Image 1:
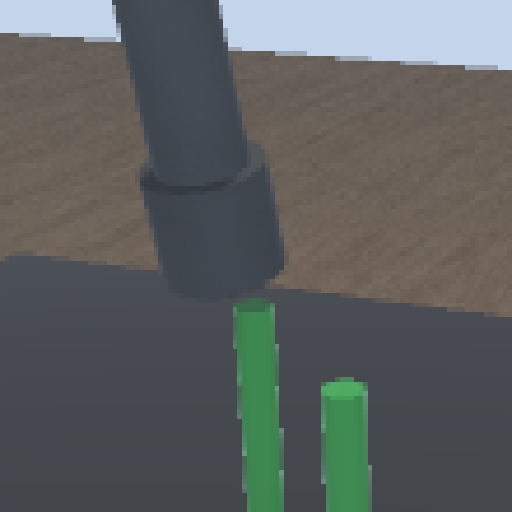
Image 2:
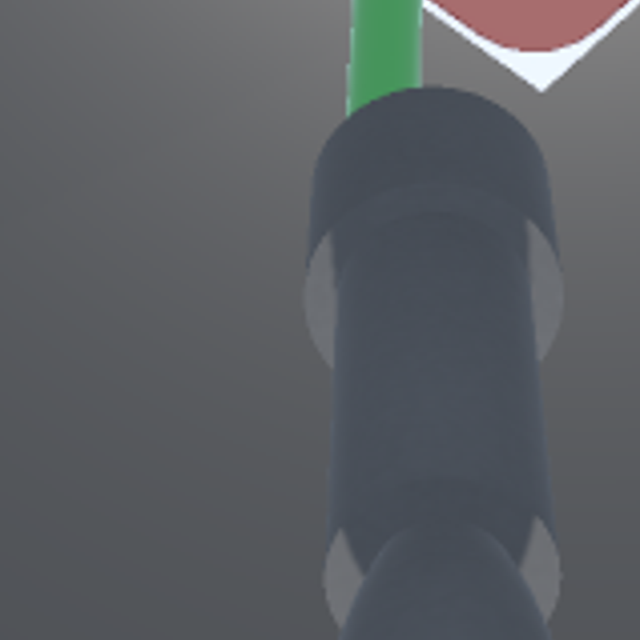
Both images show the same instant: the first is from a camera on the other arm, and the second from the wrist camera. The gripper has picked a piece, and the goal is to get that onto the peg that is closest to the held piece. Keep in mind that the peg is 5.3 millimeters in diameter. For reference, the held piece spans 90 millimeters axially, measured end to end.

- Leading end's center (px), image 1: [225, 268]
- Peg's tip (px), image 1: [253, 305]
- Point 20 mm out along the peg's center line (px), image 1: [244, 157]
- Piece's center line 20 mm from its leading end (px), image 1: [194, 129]
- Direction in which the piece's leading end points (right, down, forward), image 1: [0.10, 0.83, 0.55]
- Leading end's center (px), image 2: [430, 193]
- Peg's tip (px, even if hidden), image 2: [381, 158]
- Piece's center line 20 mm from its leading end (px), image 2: [435, 336]
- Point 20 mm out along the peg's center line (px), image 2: [374, 349]
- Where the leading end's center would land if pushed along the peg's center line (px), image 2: [431, 150]
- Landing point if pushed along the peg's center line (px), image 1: [227, 303]
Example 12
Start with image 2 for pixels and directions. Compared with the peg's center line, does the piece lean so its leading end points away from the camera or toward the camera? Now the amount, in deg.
12.5° away
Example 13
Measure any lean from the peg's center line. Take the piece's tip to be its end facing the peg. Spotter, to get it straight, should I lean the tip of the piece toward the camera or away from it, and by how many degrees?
Toward the camera, 12.5°
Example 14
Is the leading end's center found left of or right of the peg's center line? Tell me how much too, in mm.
3 mm right
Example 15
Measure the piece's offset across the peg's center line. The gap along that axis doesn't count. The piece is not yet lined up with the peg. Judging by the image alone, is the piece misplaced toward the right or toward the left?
Toward the right
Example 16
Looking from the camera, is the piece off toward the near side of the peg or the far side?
Near side
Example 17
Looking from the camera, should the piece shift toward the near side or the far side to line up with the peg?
Far side
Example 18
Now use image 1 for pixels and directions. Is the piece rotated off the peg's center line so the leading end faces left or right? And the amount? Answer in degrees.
7.5° right
